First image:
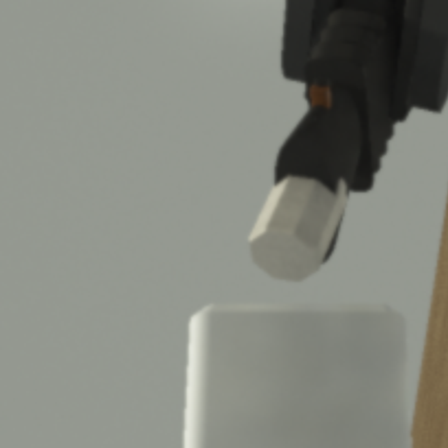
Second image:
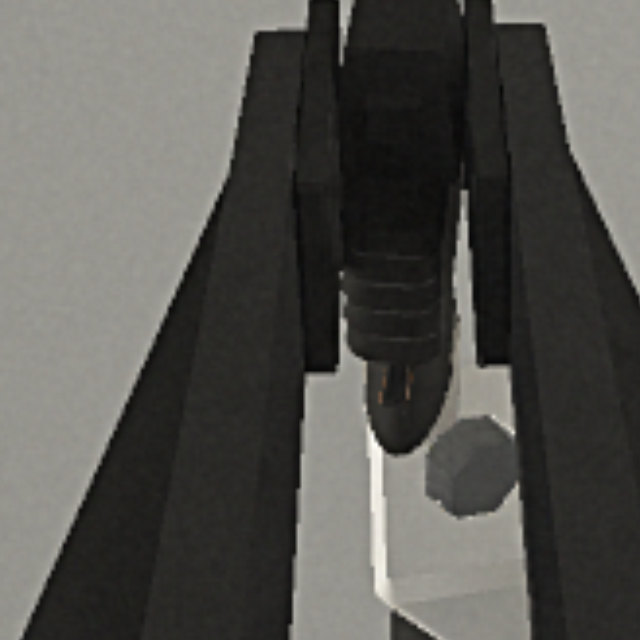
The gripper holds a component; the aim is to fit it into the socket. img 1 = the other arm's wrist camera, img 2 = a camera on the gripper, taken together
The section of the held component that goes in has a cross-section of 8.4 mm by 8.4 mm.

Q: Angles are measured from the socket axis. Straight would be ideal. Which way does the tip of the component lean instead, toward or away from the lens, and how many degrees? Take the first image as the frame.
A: Toward the lens, 12°
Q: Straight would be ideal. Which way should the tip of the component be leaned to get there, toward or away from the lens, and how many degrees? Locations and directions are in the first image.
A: Away from the lens, 12°
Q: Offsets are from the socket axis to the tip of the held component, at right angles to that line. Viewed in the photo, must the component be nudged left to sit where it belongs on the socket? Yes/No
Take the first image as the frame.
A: No
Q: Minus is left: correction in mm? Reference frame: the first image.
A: 1.8 mm
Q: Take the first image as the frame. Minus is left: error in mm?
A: -1.8 mm
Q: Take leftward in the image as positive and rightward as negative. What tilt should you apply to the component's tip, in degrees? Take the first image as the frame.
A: -17°
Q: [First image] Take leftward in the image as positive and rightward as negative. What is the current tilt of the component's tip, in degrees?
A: 17°
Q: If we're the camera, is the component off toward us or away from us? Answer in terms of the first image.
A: away from us
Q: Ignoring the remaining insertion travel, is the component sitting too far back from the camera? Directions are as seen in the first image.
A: Yes.
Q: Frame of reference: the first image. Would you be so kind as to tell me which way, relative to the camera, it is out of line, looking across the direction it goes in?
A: Away from the camera
